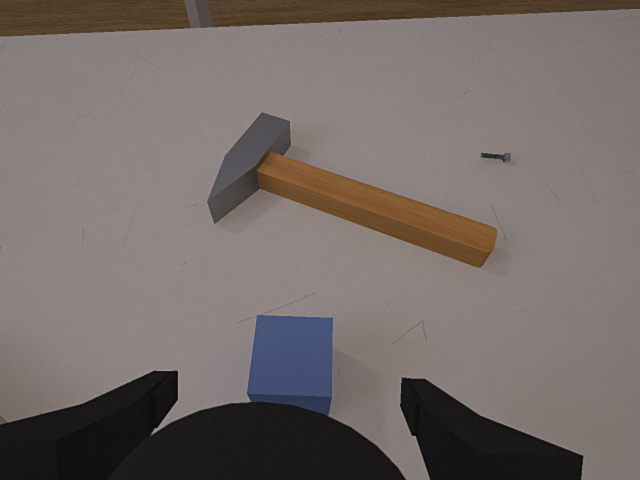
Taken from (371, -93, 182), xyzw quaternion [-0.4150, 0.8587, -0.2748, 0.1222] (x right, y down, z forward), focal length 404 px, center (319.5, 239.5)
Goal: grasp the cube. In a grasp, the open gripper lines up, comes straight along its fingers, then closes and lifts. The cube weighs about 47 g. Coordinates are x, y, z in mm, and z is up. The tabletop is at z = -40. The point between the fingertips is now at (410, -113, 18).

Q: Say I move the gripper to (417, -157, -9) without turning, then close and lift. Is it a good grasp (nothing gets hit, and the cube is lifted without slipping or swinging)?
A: No.
